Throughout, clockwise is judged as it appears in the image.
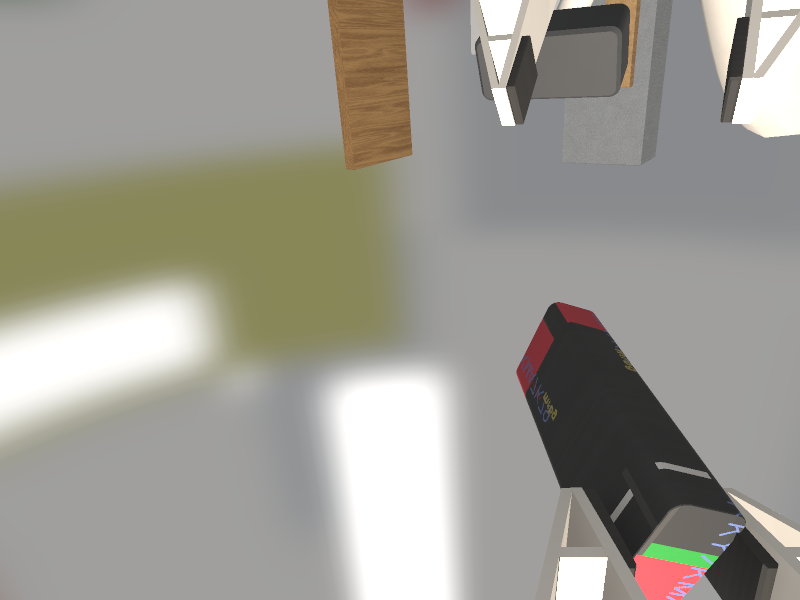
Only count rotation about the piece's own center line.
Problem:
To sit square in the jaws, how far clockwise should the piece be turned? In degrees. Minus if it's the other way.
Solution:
-18
